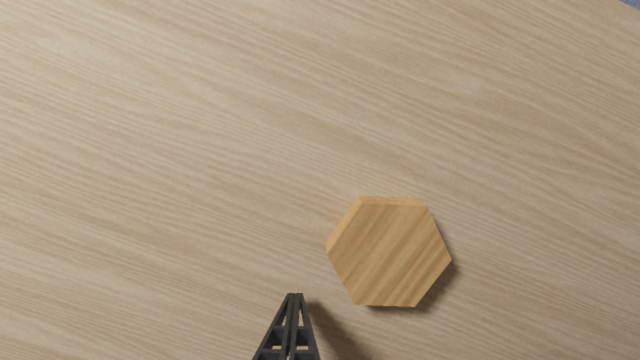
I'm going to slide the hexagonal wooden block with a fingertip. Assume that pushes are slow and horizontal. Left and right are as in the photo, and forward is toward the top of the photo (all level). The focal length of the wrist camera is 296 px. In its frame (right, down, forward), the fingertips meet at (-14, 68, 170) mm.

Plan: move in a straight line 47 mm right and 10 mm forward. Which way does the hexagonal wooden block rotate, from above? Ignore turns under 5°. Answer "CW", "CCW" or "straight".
CCW

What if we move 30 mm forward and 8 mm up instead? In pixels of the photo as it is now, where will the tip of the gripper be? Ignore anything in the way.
(293, 255)
